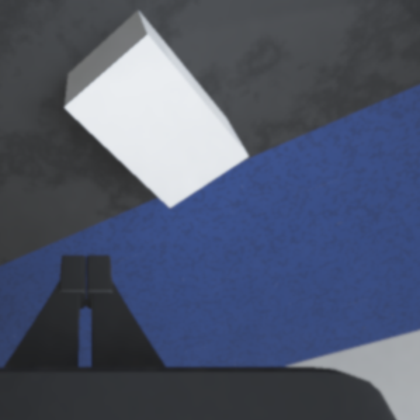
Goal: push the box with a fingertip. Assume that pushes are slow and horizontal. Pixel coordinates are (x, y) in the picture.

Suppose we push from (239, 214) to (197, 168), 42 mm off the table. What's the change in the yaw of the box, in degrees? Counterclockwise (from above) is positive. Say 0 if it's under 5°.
0
